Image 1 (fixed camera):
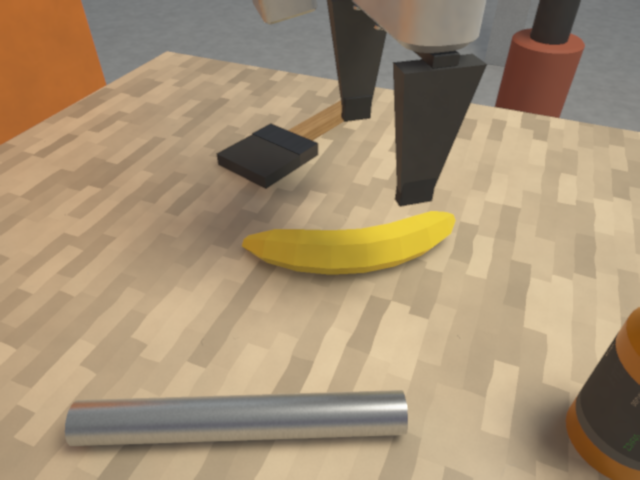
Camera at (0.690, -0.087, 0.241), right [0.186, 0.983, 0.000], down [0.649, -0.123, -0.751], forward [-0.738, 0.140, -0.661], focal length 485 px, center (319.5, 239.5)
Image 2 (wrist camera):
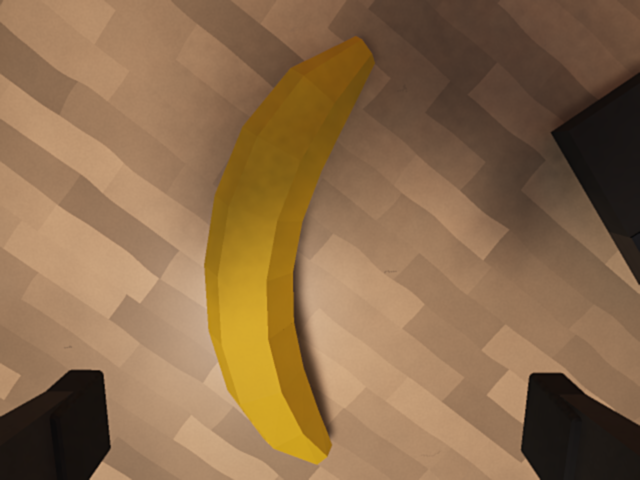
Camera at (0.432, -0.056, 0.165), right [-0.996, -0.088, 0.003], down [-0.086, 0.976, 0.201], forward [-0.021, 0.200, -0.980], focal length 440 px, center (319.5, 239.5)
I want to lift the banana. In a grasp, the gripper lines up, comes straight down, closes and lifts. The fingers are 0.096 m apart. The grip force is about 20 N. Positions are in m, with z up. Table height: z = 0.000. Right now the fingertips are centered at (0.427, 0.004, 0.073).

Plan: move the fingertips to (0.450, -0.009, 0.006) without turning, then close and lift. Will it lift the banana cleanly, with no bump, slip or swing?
Yes

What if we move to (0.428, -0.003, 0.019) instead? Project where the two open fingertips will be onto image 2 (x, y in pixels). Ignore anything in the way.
(179, 302) and (454, 304)

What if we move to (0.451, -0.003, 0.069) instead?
(16, 365) and (421, 367)

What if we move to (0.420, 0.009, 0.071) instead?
(144, 427) and (546, 429)
